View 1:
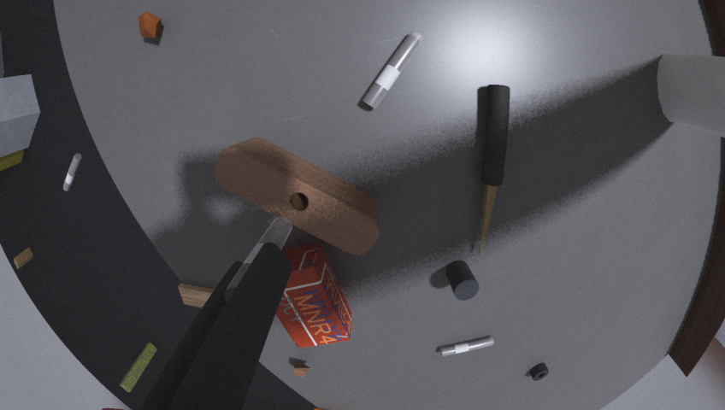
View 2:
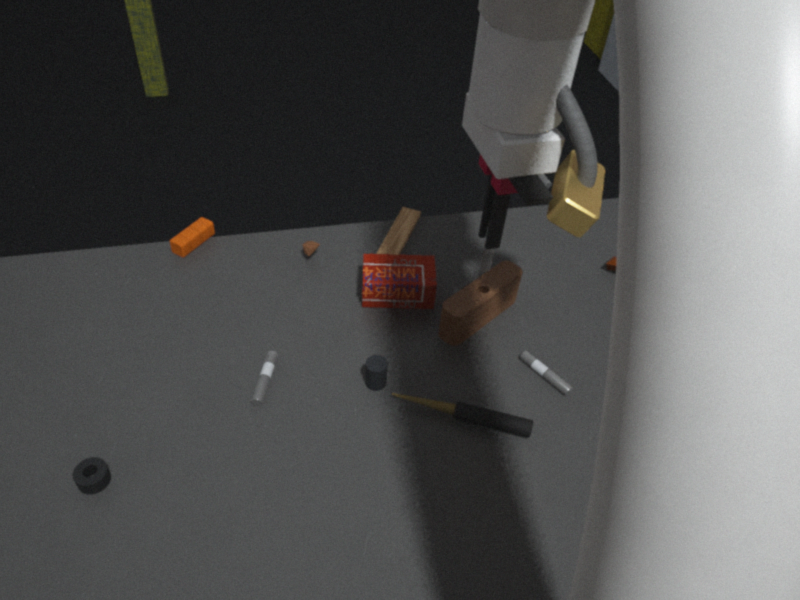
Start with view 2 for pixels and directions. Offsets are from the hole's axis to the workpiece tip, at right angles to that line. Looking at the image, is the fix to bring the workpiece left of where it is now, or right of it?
The fix is to bring it right.
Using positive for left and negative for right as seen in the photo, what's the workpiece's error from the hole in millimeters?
+2.8 mm
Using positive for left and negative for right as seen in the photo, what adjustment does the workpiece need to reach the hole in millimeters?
-2.8 mm
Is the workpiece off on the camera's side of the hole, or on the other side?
the other side
